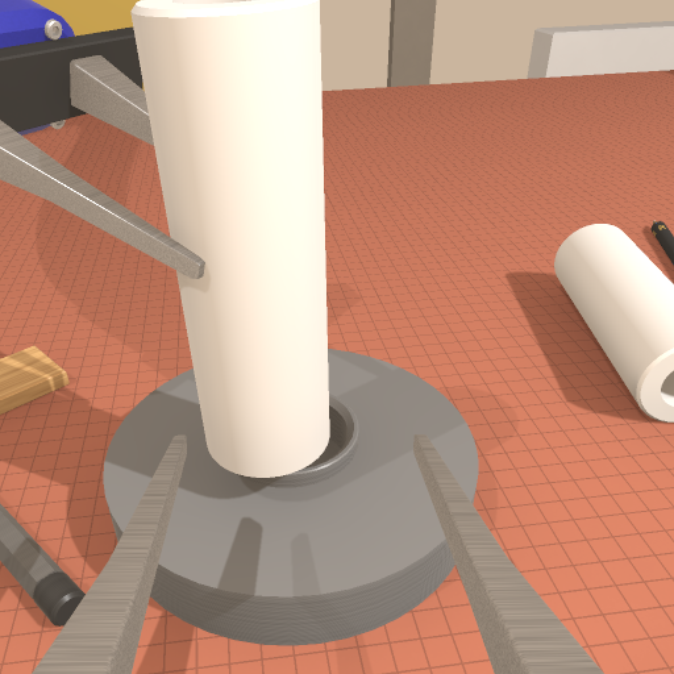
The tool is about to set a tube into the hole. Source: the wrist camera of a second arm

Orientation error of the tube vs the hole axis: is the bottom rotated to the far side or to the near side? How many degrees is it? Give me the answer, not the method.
Far side, 1 degree
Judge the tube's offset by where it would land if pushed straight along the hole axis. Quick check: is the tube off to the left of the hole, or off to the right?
It's off to the left.
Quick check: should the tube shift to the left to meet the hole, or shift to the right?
It should shift to the right.
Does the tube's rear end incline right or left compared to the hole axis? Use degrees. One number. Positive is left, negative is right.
1
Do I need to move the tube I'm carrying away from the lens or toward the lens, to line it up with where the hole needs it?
I need to move it away from the lens.
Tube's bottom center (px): (268, 434)
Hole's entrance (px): (288, 425)
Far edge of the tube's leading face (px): (266, 396)
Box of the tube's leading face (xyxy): [207, 396, 329, 477]
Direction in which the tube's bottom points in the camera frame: [0.05, 0.80, 0.60]
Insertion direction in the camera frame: [0.03, 0.82, 0.58]
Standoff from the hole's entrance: 9.2 mm
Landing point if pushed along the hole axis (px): (269, 458)
